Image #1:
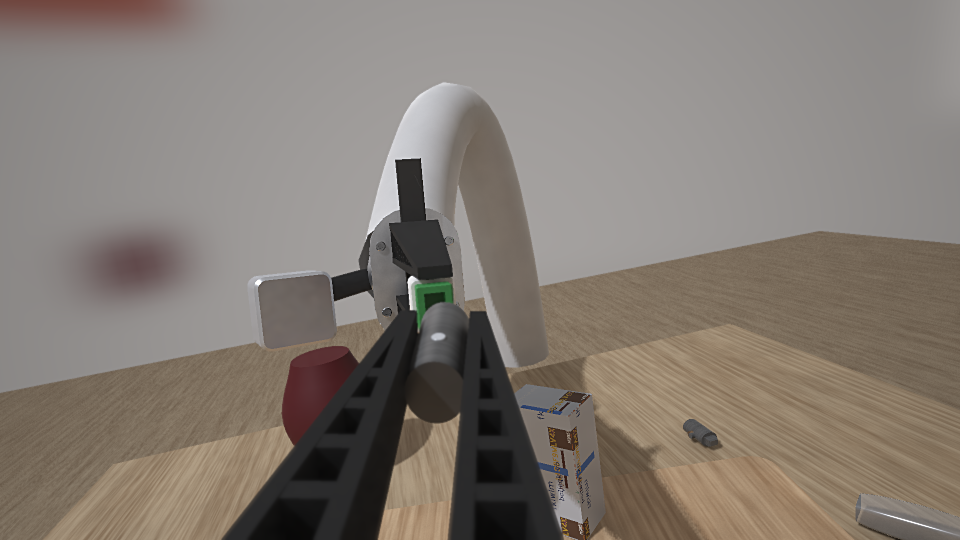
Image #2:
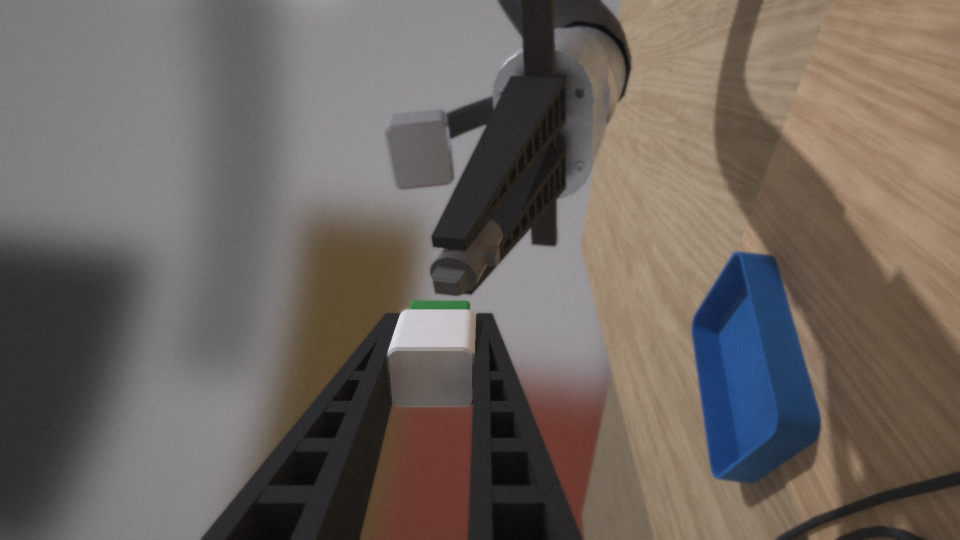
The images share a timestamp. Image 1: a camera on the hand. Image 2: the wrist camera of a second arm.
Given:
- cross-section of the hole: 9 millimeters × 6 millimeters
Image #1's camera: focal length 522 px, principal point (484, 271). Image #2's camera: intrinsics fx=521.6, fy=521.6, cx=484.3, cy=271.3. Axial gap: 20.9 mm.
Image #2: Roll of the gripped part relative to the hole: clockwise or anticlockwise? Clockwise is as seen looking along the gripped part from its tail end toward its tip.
clockwise
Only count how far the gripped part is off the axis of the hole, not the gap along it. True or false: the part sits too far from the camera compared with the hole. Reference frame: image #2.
True
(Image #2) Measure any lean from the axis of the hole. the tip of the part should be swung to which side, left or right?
right
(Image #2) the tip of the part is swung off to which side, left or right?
left
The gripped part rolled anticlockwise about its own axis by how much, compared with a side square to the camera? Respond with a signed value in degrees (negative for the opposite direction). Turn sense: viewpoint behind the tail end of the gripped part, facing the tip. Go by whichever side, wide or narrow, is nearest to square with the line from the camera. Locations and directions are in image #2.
-33.4
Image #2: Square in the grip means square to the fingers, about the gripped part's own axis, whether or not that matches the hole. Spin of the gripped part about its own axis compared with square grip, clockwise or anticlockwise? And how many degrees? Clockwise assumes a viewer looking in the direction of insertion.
0.0°
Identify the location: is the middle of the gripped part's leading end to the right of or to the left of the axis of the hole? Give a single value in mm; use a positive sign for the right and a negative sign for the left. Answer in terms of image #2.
-0.4
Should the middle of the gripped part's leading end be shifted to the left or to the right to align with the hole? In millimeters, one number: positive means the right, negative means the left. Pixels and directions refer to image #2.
0.4
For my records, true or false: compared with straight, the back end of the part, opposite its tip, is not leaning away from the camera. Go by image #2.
True
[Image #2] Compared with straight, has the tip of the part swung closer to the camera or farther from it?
farther
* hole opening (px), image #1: (435, 308)
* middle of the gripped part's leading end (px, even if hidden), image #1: (448, 316)
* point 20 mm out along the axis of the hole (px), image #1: (442, 319)
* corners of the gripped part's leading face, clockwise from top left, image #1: (439, 304), (456, 305), (456, 328), (439, 328)
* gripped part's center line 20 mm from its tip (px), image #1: (440, 360)
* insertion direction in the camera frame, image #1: [-0.18, -0.07, 0.98]
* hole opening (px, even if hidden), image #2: (441, 320)
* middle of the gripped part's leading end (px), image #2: (444, 288)
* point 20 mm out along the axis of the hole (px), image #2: (446, 285)
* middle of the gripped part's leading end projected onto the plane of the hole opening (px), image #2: (438, 325)
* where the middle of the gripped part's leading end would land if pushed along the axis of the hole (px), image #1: (440, 305)
